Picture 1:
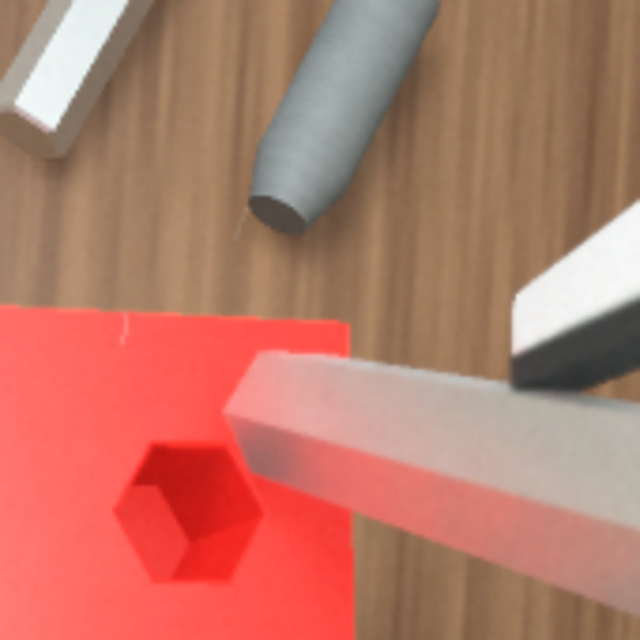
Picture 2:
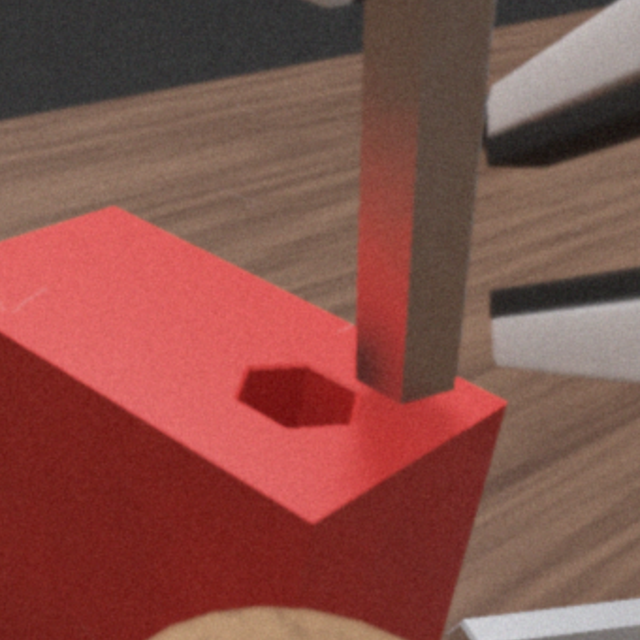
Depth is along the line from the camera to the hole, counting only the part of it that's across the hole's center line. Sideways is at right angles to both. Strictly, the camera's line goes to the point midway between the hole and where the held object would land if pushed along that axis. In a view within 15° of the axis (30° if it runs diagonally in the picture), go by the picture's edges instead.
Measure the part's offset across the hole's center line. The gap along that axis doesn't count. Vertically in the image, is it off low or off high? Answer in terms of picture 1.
High
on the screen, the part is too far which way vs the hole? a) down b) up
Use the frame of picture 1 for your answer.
b
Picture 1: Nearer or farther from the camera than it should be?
farther
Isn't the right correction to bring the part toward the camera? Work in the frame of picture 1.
Yes
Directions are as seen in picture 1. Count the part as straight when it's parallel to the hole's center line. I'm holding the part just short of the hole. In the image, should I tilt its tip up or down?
Down
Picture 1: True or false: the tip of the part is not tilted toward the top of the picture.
False
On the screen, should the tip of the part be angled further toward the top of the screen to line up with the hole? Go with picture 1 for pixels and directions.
No
